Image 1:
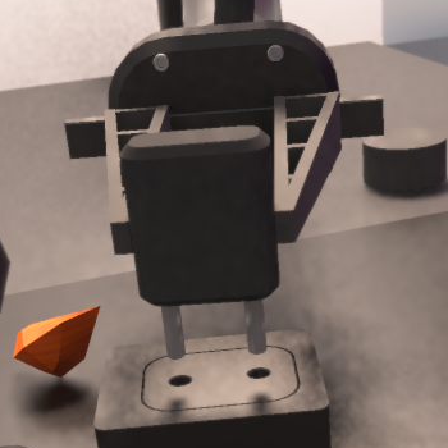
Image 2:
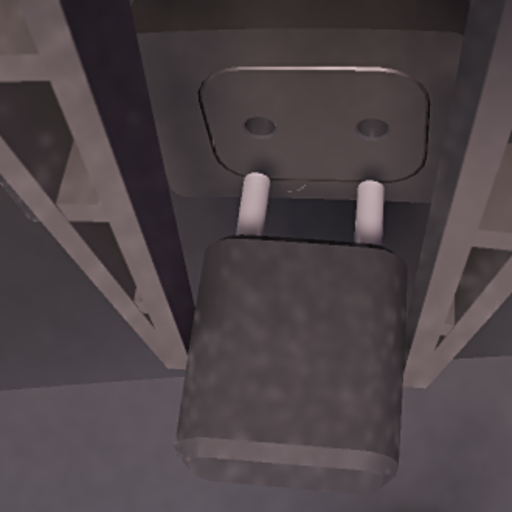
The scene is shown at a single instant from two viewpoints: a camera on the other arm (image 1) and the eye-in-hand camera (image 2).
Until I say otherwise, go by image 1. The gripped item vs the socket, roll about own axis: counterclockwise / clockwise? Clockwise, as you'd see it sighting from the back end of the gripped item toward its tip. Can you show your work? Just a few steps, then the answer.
Across its tip, its midline runs from (167,356) to (266,350)
Matched to the socket, that would run from (167,358) to (266,349)
So it's rolled about 4° clockwise
Answer: clockwise
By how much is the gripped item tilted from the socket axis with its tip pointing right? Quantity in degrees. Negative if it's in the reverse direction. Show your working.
Tip at (217,353)
50 mm back along its center line: (194,140)
If it were straight, that would be at (194,140)
The difference has a component of 0.0 px right
At about 4.76 px/mm, that's 0.0 / 4.76 = 0.0 mm
Its back end leans asin(0.0 / 50) = 0° that way
Answer: 0
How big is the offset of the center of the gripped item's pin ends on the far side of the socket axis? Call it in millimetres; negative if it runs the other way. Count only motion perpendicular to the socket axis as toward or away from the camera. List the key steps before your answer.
Image 1: tip at (217,353), socket at (219,376)
Image 2: tip at (314,181), socket at (315,128)
Let g be the gap along the axis, d the offset away from image 1's camera, and s the offset to the right in image 1
s ≈ 0.0 mm
In image 1 it looks 5.4 mm out along the axis: 0.89 g + 0.45 d = 5.4
In image 2 it looks 9.0 mm out along the axis: 0.77 g - 0.63 d - 0.1 s = 9.0
Solving: g = 8.2 mm, d = -4.2 mm
Answer: -4.2
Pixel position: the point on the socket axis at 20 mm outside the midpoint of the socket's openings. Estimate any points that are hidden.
(211,300)
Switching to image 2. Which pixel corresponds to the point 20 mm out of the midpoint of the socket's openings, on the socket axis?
(305,226)
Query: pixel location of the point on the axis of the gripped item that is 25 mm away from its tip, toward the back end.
(301,313)
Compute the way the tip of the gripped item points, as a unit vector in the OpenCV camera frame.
[0.09, -0.94, 0.34]
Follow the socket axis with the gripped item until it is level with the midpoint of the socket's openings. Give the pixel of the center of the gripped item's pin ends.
(318,144)
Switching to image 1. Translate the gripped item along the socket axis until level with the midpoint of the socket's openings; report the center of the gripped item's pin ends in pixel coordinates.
(220,384)
